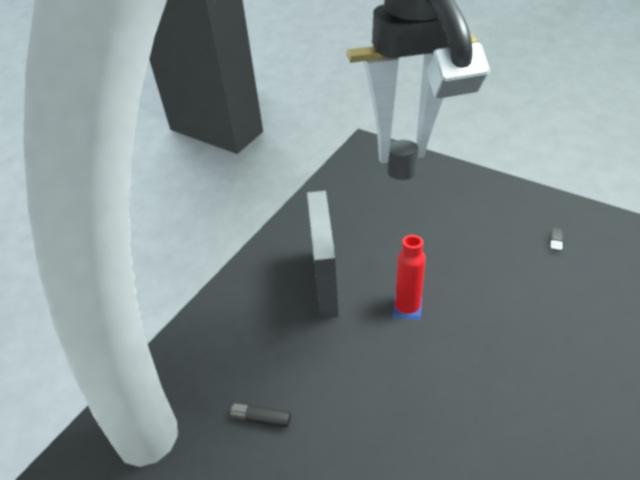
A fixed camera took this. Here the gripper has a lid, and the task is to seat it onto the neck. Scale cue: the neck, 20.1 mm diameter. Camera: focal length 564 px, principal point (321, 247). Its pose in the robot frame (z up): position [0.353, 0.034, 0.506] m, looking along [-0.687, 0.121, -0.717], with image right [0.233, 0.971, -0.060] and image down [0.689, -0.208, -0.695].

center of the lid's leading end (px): (402, 172)
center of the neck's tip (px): (412, 241)
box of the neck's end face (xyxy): [403, 235, 422, 247]
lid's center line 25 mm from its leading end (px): (402, 148)
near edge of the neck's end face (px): (412, 247)
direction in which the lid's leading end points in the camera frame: [0.10, 0.76, 0.64]
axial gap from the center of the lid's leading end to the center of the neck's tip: 87.8 mm
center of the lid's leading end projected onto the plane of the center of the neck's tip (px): (398, 246)

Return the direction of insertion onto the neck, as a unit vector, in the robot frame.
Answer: [0.10, -0.04, -0.99]

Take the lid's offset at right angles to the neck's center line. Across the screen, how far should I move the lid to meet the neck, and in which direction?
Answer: 14.4 mm to the right

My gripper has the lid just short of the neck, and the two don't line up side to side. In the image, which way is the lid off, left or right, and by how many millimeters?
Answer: Left, 14.4 mm

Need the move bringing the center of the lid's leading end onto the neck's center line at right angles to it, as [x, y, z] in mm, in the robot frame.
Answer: [-2.9, 16.8, -1.0]

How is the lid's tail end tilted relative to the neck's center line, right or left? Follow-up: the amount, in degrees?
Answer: left, 3°

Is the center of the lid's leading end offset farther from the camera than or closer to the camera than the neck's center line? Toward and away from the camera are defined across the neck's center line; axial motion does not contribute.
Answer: closer

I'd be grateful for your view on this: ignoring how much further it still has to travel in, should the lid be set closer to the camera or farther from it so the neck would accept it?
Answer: farther

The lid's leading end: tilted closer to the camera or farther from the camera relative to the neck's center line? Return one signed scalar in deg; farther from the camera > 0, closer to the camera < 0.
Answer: 1

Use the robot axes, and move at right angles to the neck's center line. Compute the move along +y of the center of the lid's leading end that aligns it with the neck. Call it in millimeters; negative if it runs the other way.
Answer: 16.8

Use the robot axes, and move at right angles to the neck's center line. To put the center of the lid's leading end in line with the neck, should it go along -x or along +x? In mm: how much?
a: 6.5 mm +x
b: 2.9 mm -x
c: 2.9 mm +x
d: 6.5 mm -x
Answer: b

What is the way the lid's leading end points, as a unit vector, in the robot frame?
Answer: [0.10, 0.01, -0.99]
